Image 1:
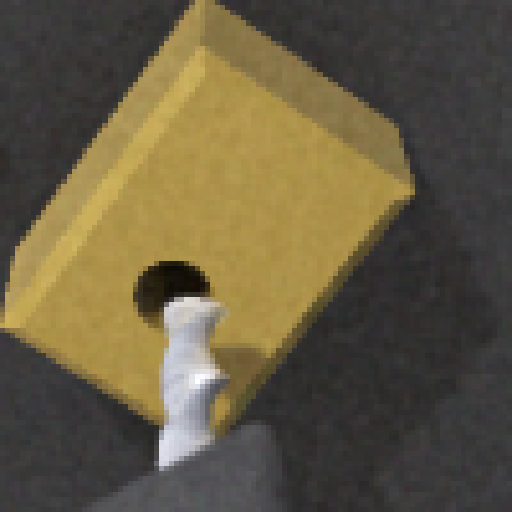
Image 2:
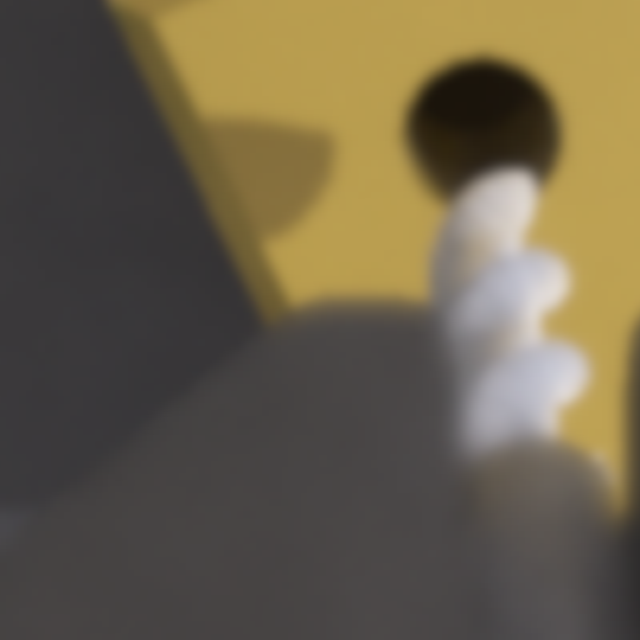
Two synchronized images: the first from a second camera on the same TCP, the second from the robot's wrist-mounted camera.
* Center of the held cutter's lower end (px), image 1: [196, 311]
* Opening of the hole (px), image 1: [172, 296]
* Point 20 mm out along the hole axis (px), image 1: [169, 399]
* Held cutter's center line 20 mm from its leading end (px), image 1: [195, 420]
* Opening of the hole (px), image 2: [482, 137]
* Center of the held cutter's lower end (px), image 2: [489, 228]
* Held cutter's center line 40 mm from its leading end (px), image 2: [534, 536]
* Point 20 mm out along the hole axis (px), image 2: [500, 253]
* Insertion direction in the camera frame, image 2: [-0.03, -0.38, 0.92]
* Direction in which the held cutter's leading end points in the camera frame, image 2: [-0.03, -0.38, 0.92]
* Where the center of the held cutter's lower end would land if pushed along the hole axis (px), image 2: [484, 194]
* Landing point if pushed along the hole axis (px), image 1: [196, 282]
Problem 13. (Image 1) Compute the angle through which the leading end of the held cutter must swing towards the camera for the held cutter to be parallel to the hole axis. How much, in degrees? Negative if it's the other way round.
0
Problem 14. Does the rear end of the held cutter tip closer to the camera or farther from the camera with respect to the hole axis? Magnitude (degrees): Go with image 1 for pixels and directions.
0°
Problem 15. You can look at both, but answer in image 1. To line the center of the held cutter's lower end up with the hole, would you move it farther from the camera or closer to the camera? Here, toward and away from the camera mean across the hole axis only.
Farther
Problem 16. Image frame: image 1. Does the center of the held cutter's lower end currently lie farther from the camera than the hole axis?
No
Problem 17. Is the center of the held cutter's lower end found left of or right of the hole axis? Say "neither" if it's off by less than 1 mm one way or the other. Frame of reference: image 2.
neither
